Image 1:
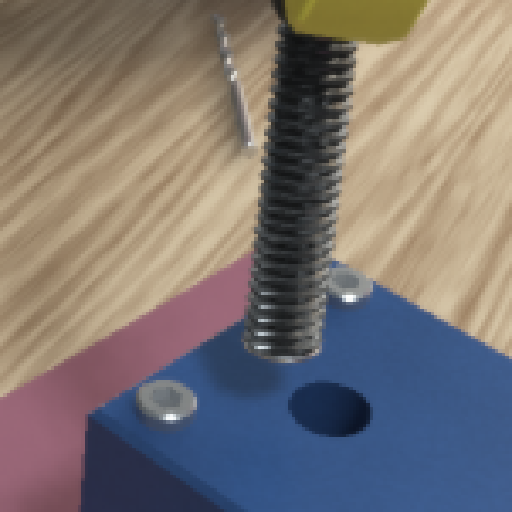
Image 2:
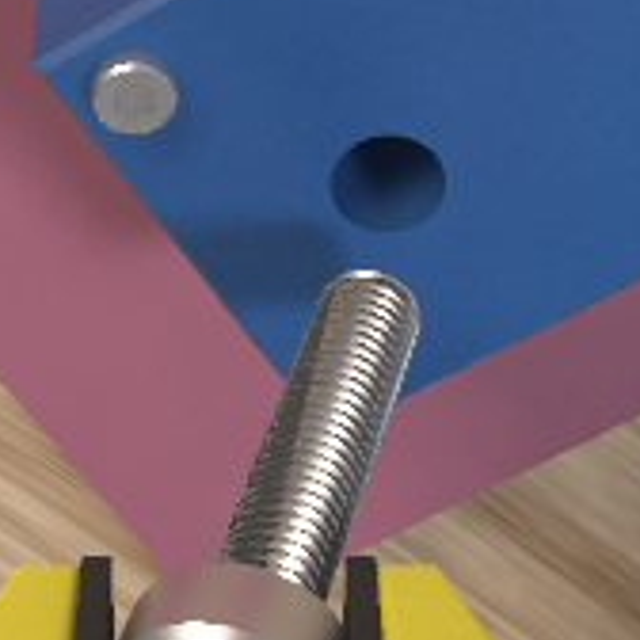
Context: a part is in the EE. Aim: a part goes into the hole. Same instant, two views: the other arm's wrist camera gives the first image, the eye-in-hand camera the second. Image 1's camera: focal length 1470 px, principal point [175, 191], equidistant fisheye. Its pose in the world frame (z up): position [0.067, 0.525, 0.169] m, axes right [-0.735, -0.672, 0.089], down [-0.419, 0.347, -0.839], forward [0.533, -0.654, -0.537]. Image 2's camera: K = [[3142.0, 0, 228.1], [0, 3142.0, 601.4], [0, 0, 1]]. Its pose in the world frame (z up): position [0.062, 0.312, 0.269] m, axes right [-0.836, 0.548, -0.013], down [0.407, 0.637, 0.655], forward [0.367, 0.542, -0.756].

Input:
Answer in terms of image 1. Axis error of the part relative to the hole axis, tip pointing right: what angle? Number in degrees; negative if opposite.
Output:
3
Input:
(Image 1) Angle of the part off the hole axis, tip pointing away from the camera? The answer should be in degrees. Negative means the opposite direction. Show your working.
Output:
If it were straight, the part would be seen about 52° from end-on
It's seen about 65° from end-on
Its tail end leans 65 - 52 = 13° farther from the camera, so its tip points closer to the camera
Answer: -13
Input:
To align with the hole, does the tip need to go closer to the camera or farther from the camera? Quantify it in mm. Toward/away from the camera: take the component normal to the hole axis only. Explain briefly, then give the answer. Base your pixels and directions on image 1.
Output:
Image 1: tip at [281, 347], hole at [330, 409]
Image 2: tip at [371, 312], hole at [388, 184]
Let g be the gap along the axis, d the offset away from image 1's camera, and s the offset to the right in image 1
s ≈ -6.0 mm
In image 1 it looks 5.0 mm out along the axis: 0.77 g + 0.64 d + 0.02 s = 5.0
In image 2 it looks -1.6 mm across the axis (right is positive): -0.87 d + 0.49 s = -1.6
Solving: g = 7.9 mm, d = -1.5 mm
Answer: 1.5 mm farther
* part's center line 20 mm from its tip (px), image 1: [304, 153]
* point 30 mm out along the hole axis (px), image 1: [379, 158]
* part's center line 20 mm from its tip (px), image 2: [314, 465]
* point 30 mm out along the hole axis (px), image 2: [399, 432]
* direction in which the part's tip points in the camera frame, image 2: [0.23, -0.60, 0.77]
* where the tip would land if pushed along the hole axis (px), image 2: [369, 251]
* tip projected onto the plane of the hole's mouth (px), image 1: [270, 407]
